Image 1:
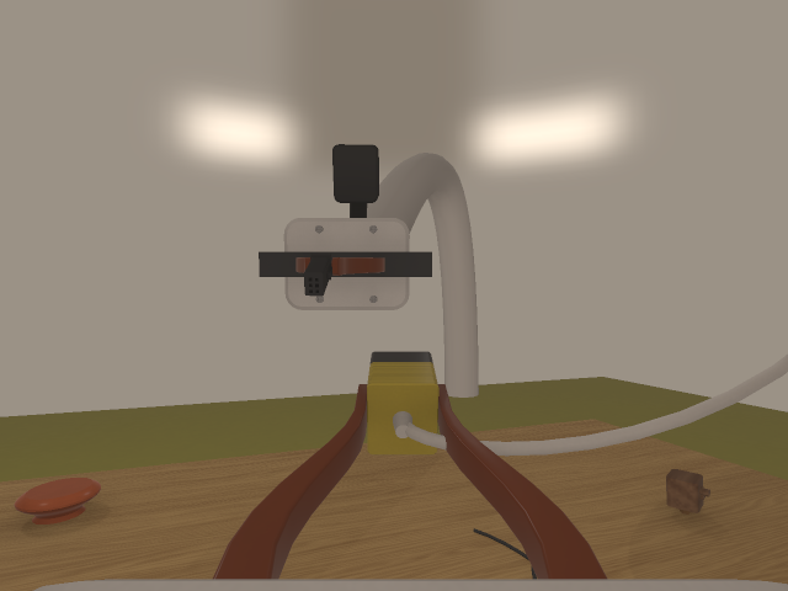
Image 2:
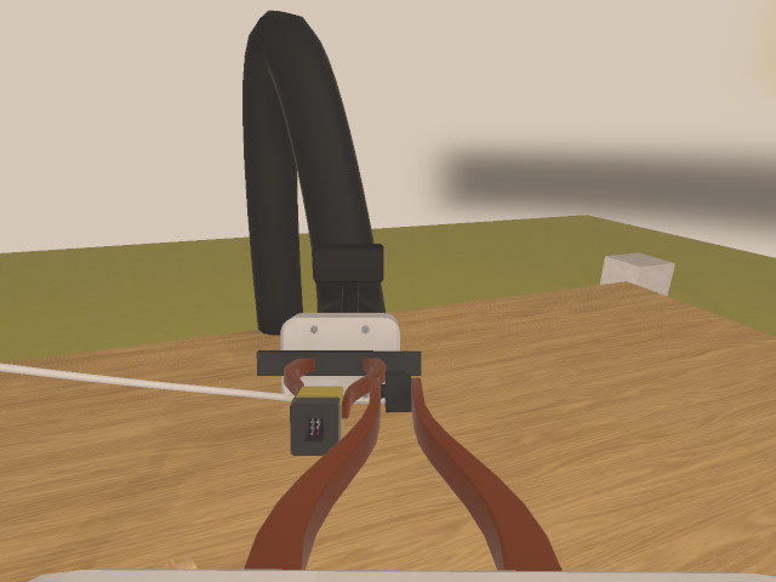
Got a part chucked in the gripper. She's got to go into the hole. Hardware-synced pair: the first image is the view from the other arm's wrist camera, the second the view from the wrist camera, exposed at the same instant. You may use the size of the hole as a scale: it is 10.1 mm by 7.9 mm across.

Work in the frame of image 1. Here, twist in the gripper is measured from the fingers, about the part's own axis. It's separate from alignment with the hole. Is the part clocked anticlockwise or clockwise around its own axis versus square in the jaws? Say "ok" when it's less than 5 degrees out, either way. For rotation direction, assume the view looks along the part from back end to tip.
ok
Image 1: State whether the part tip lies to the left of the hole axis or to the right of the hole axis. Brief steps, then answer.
Tip at (313, 284), hole at (401, 381)
Gap along the axis ≈ 27.4 mm
Pushed straight in, it lands at (298, 302)
Its miss has a component of 119.5 px to the left
Scale that way ≈ 2.98 px/mm
Offset = 119.5 / 2.98 = 40.1 mm
Answer: left
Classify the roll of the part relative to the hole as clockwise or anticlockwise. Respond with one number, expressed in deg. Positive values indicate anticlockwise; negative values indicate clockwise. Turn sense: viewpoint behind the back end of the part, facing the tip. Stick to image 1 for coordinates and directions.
1
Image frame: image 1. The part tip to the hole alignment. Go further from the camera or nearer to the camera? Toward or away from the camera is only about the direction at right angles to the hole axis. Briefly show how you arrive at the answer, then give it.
Image 1: tip at (313, 284), hole at (401, 381)
Image 2: tip at (395, 384), hole at (314, 430)
Let g be the gap along the axis, d the offset away from image 1's camera, and s the offset to the right in image 1
s ≈ -40.1 mm
In image 1 it looks 38.2 mm out along the axis: 0.42 g - 0.86 d - 0.28 s = 38.2
In image 2 it looks -24.1 mm out along the axis: 0.41 g + 0.72 d + 0.56 s = -24.1
Solving: g = 27.5 mm, d = -17.9 mm
Answer: further
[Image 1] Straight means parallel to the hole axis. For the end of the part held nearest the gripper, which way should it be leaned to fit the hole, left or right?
right
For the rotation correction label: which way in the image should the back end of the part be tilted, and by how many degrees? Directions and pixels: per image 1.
Right, 3°
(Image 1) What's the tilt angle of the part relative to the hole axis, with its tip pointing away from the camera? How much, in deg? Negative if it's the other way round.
9
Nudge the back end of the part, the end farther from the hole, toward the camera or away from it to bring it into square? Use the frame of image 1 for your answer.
Away from it
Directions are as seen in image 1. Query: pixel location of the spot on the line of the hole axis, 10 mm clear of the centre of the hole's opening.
(400, 370)
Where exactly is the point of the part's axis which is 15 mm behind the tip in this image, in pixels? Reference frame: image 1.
(319, 271)
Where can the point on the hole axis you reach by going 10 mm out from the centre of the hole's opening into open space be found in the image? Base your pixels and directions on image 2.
(310, 440)
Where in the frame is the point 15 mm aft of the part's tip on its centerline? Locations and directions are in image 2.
(397, 390)
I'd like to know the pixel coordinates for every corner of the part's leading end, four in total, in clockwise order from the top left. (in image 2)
(384, 370), (406, 370), (406, 398), (385, 398)
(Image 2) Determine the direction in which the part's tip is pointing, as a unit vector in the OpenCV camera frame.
[-0.02, 0.08, 1.00]
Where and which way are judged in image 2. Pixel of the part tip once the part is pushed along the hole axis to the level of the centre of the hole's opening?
(394, 364)
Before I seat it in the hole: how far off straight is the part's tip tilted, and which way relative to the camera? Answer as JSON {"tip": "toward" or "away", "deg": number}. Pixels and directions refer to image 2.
{"tip": "away", "deg": 9}
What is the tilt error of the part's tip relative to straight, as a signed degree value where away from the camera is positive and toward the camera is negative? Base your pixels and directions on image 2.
+9°
